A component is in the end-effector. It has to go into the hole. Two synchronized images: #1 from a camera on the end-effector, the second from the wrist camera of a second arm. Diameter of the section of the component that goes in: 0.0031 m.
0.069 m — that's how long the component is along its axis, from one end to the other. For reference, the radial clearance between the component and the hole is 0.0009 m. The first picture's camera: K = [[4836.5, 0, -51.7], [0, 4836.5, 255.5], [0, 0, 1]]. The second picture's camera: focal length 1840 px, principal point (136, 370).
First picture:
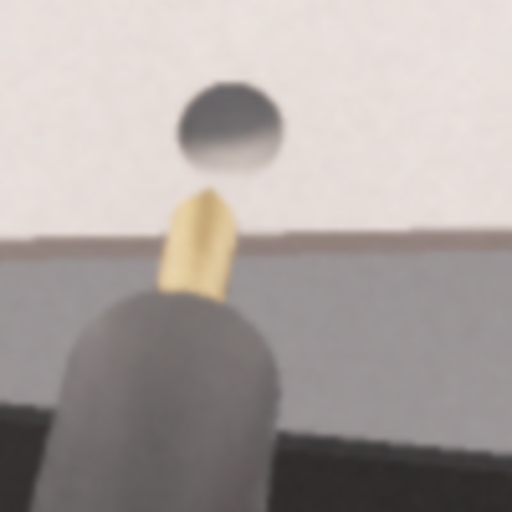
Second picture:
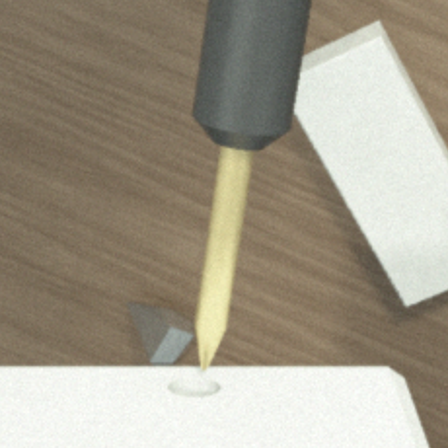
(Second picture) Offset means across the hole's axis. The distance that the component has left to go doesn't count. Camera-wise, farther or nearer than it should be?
Farther
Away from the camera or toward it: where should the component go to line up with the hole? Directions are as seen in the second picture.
Toward it
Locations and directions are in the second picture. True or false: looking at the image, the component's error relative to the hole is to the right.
True
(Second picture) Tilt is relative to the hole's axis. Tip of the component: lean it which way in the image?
Right
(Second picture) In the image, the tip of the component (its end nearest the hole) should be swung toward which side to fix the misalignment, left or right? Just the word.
right
